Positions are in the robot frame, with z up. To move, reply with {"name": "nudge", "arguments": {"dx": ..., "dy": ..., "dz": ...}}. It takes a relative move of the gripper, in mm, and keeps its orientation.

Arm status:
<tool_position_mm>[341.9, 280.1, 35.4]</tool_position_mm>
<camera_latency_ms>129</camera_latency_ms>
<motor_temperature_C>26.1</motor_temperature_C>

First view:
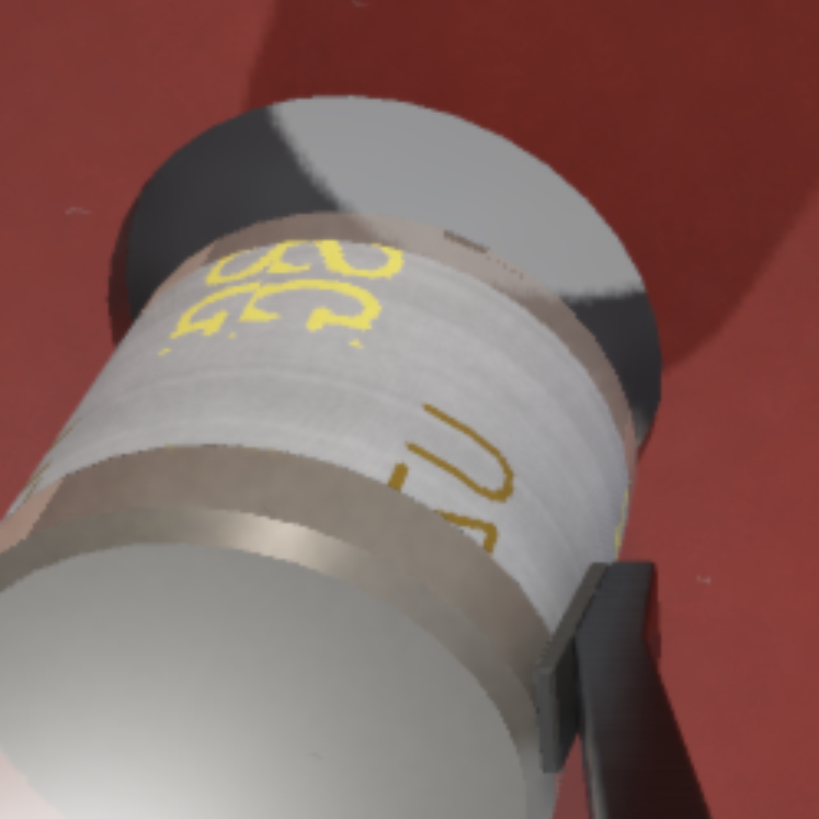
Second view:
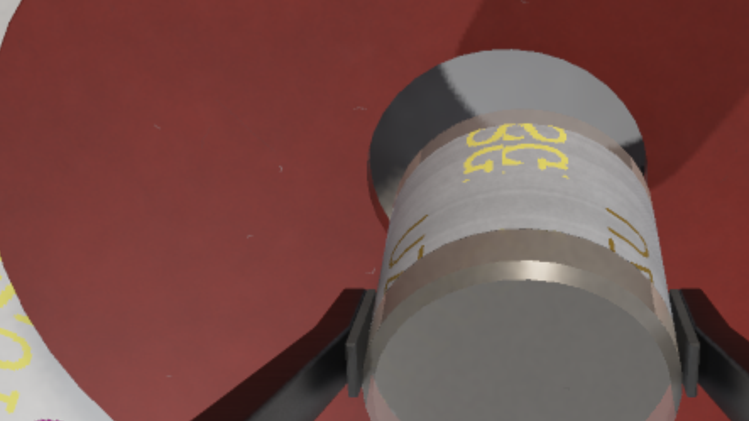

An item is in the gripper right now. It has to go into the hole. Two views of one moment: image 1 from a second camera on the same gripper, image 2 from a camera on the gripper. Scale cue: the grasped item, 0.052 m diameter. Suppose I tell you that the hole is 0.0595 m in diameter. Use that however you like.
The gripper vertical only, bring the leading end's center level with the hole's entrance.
{"name": "nudge", "arguments": {"dx": 0.0, "dy": 0.0, "dz": -14.8}}
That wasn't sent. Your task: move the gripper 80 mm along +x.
{"name": "nudge", "arguments": {"dx": 80.0, "dy": 0.0, "dz": 0.0}}
